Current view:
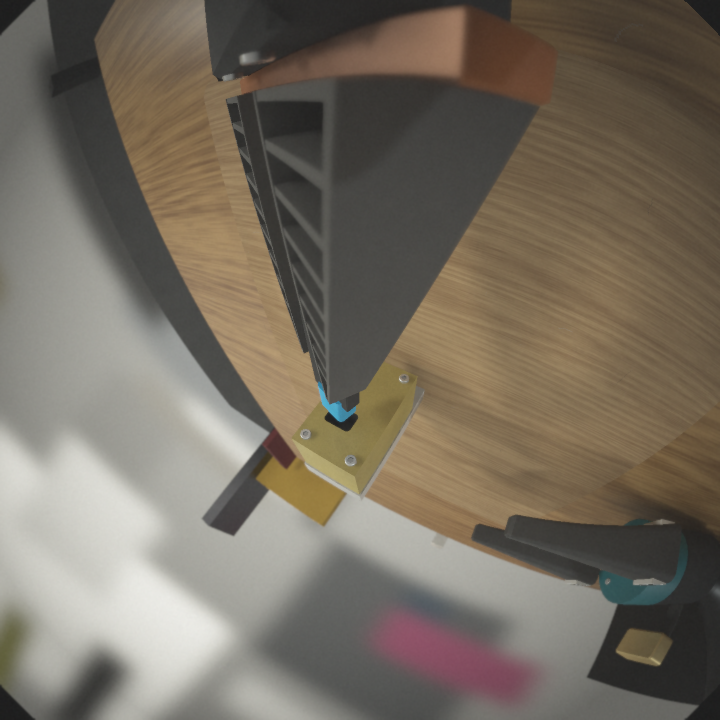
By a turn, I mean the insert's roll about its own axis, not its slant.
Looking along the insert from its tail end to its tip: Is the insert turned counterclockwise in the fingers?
Yes
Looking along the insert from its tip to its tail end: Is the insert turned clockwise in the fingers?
Yes
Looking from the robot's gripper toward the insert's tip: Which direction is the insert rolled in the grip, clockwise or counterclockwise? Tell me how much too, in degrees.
Counterclockwise, 16°
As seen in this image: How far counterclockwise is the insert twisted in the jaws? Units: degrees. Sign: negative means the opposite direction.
16
